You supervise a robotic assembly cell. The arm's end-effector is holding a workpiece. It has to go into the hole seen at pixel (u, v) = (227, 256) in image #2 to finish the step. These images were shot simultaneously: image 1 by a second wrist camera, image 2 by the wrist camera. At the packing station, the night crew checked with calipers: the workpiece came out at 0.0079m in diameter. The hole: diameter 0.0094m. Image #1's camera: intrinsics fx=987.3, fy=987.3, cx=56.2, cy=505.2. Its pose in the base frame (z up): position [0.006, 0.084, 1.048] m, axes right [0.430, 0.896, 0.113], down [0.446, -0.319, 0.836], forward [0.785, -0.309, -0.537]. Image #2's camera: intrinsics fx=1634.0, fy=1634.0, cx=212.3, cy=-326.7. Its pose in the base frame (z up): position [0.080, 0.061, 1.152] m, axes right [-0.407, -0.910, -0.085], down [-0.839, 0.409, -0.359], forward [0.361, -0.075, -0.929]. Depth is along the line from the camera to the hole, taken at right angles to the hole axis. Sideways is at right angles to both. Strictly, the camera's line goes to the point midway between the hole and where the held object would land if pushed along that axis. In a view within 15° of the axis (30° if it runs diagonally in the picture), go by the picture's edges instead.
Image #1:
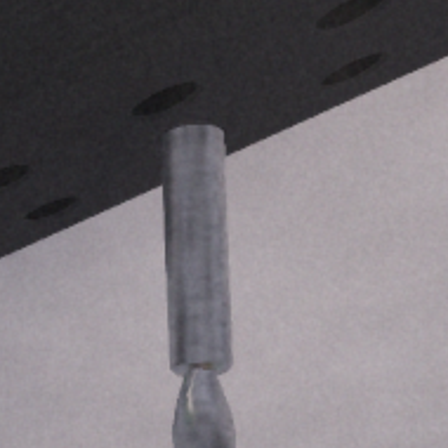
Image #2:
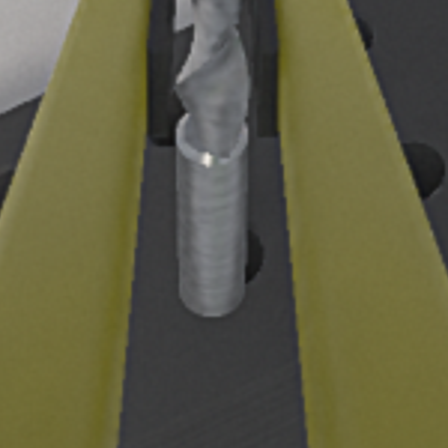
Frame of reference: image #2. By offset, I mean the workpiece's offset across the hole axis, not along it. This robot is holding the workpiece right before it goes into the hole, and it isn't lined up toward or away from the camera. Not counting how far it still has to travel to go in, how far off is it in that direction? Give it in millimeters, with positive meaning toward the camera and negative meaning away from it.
+9.2 mm

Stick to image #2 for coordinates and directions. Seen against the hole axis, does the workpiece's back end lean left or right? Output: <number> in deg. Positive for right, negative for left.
15

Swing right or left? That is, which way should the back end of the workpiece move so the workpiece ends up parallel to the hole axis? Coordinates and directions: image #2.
left

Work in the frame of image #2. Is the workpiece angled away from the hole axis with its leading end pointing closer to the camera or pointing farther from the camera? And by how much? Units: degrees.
9° farther

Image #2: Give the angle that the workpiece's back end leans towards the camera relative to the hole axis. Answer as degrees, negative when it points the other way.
9

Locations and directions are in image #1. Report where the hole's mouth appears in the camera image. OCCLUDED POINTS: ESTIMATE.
(165, 102)

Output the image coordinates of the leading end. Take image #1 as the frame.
(191, 130)

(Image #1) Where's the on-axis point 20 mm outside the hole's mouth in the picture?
(216, 243)

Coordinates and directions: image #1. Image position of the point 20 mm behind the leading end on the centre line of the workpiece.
(198, 290)

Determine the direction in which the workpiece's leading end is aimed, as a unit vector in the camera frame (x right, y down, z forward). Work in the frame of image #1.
[-0.04, -1.00, 0.01]

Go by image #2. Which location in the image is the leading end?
(212, 290)

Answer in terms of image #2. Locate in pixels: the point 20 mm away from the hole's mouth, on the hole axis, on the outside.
(177, 159)

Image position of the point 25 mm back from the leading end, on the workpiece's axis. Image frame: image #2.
(212, 160)

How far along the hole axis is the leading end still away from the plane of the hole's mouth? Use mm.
7.6 mm

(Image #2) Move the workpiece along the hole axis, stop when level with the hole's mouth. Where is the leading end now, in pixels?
(231, 326)

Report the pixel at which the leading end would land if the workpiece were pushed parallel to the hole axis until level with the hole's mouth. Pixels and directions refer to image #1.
(171, 73)
